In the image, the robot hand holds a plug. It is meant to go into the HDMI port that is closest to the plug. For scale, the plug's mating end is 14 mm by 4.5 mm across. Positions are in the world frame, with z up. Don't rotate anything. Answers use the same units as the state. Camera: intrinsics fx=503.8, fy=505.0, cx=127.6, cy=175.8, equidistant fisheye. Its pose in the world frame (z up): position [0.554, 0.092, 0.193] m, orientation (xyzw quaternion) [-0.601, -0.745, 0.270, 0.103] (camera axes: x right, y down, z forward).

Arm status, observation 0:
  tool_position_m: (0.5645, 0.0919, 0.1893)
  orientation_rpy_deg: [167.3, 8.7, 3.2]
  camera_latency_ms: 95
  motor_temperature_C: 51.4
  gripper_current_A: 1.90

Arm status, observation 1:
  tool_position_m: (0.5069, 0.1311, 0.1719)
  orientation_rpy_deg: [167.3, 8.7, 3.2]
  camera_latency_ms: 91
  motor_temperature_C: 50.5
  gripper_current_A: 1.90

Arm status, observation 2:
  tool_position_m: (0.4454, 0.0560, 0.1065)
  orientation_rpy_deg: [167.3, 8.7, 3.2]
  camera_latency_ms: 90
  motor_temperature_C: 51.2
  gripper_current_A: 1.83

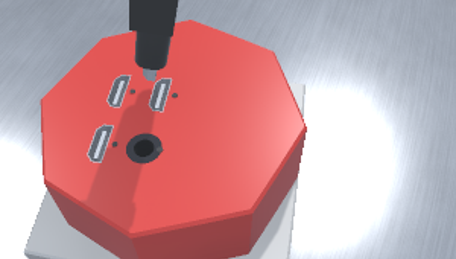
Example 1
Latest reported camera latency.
90 ms

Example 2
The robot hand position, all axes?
(0.4454, 0.0560, 0.1065)
